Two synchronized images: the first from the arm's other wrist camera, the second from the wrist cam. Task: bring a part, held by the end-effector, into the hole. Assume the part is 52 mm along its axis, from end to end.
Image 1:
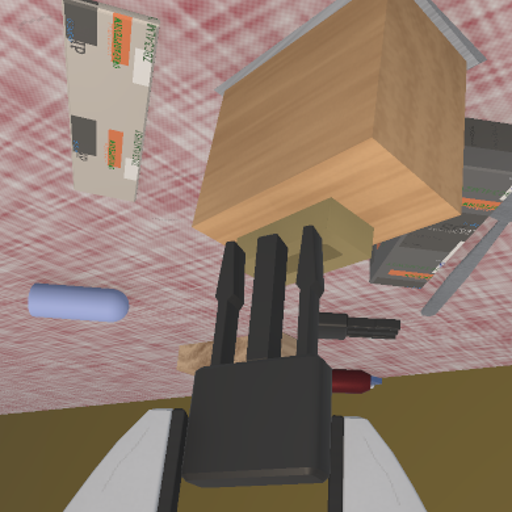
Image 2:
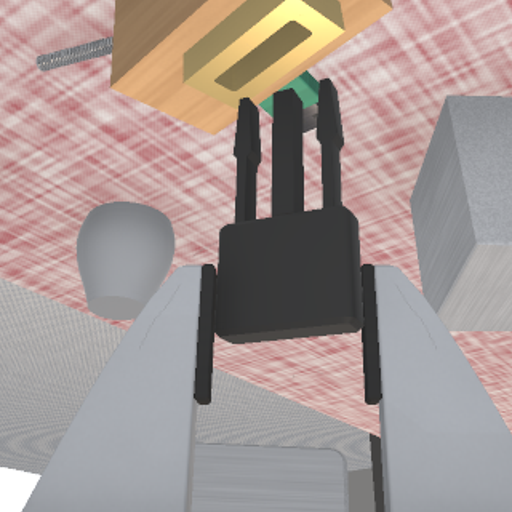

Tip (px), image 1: (273, 240)
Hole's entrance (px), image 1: (298, 262)
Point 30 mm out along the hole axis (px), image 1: (279, 383)
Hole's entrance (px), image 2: (261, 58)
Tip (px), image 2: (287, 95)
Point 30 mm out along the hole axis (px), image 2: (272, 184)
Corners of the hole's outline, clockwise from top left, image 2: (212, 81), (292, 18), (314, 33), (234, 92)
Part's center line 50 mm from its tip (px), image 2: (287, 323)
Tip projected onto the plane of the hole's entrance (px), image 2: (287, 90)
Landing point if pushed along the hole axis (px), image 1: (274, 235)
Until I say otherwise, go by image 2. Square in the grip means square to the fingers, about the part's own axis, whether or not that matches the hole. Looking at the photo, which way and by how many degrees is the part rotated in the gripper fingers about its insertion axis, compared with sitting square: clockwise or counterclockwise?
counterclockwise, 23°
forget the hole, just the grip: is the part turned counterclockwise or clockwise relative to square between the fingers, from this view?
counterclockwise
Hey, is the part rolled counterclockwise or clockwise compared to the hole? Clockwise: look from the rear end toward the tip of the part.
Clockwise
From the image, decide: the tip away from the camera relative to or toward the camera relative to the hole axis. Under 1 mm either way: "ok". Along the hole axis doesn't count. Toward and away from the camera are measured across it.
Away
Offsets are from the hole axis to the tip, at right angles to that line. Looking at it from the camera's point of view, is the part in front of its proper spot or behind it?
behind
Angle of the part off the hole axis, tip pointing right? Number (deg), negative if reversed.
5
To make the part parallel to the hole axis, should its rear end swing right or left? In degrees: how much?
Right, 5 deg
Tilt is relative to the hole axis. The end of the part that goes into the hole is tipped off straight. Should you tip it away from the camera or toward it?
away
